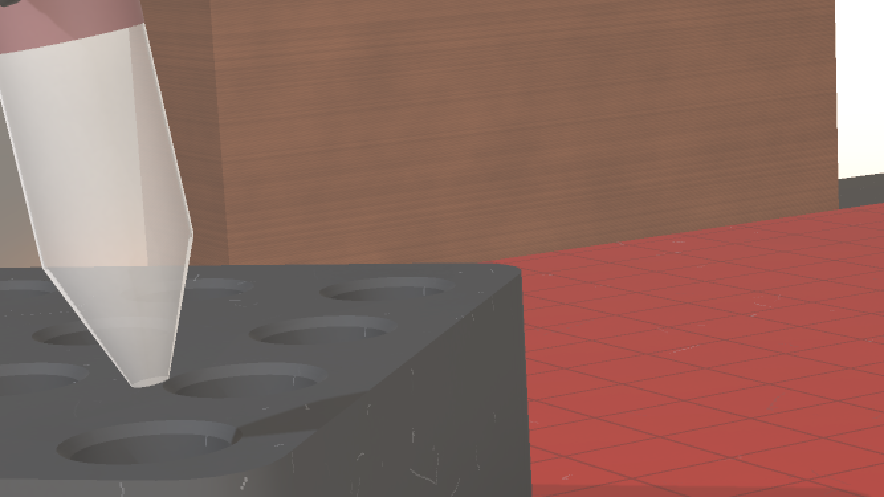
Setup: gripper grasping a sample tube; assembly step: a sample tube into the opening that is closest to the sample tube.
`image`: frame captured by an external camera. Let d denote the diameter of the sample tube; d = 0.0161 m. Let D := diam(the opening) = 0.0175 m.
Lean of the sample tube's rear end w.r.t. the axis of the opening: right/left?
Left

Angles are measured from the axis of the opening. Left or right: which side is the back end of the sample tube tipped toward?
Left

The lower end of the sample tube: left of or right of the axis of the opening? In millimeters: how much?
1 mm right

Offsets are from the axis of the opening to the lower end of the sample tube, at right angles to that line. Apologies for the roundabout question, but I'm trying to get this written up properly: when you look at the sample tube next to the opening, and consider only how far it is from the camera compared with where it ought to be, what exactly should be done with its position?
Move it farther from the camera

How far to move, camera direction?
4 mm away from the camera.
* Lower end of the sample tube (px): (150, 381)
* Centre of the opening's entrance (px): (149, 441)
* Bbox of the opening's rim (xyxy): [68, 422, 230, 461]
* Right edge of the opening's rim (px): (230, 434)
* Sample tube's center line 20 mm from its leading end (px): (105, 199)
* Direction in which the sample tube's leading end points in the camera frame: [0.19, 0.95, 0.23]
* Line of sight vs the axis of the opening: 77.0°
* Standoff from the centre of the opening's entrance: 7 mm
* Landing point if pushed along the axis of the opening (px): (155, 448)
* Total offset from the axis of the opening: 4 mm
